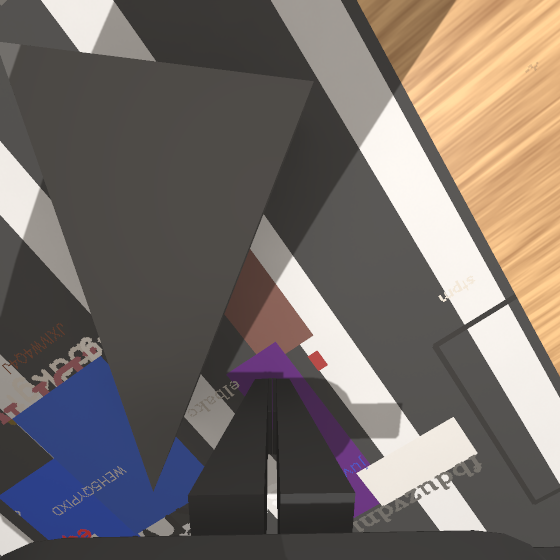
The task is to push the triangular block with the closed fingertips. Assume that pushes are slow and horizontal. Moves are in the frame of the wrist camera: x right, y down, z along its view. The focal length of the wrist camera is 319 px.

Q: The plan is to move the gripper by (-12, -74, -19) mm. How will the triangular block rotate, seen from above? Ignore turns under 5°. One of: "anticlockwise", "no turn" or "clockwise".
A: anticlockwise

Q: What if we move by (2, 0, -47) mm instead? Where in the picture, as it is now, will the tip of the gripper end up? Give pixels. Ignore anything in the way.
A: (276, 475)

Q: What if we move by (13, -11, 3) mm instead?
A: (307, 364)
